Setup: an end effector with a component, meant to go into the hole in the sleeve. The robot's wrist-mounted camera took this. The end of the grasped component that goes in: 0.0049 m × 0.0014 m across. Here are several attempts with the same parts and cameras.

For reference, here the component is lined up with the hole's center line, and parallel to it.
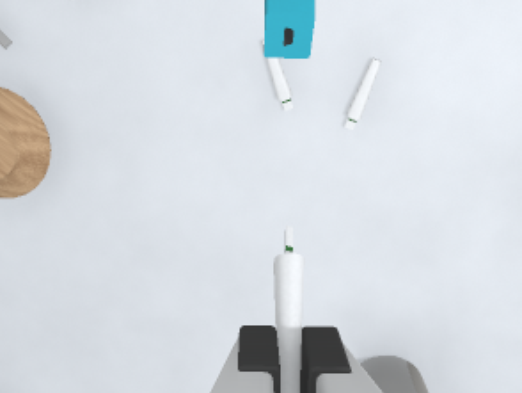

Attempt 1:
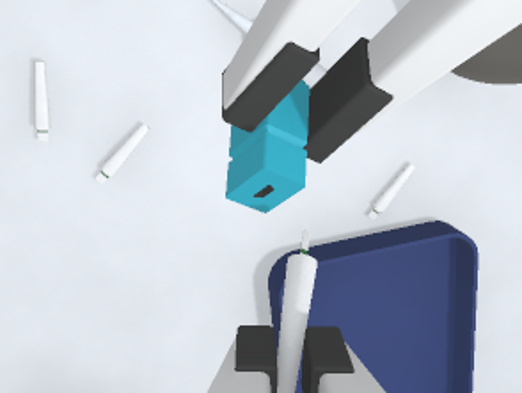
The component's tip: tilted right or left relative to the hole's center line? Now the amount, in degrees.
right, 5°
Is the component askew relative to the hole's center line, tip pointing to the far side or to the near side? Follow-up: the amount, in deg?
far side, 4°
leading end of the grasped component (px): (305, 236)
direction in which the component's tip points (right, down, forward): [0.15, -0.92, 0.36]
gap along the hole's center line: 6.3 mm

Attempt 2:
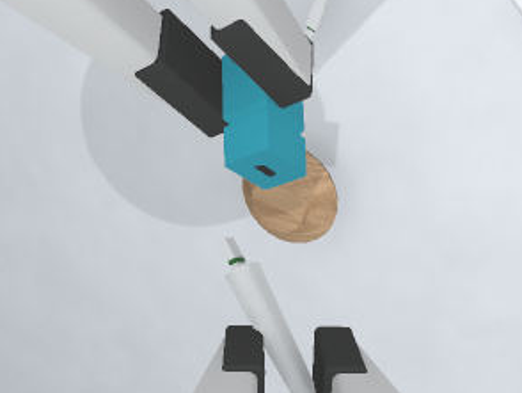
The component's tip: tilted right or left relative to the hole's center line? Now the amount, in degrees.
left, 25°
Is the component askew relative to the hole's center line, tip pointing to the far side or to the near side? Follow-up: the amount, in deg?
near side, 7°
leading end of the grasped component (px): (226, 239)
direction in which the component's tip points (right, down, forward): [-0.45, -0.89, 0.09]
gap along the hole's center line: 12.2 mm

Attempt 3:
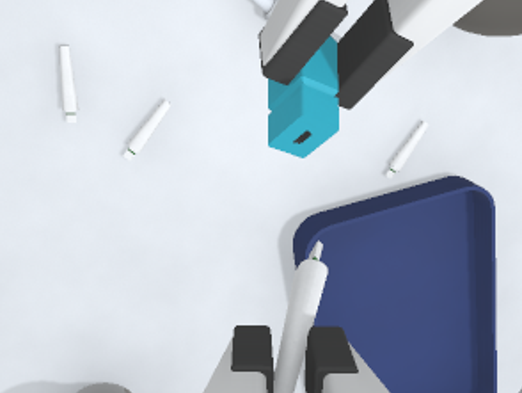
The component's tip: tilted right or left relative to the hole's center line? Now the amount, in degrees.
right, 11°
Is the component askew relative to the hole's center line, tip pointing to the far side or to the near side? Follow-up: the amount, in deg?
far side, 17°
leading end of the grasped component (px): (316, 248)
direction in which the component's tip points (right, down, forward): [0.23, -0.82, 0.52]
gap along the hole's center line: 27.6 mm
